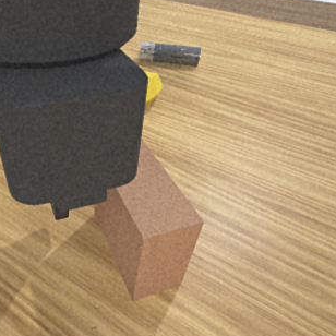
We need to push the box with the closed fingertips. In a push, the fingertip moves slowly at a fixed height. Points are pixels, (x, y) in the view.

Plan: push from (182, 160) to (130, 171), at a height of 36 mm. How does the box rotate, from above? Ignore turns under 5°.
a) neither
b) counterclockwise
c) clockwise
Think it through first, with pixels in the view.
In the view, it goes mostly left.
The center of mass is at (137, 217). Projected to the push's height, it's at (139, 204).
The push's line passes above the center of mass.
Pushing left, above the center of mass, turns it counterclockwise.
Answer: b
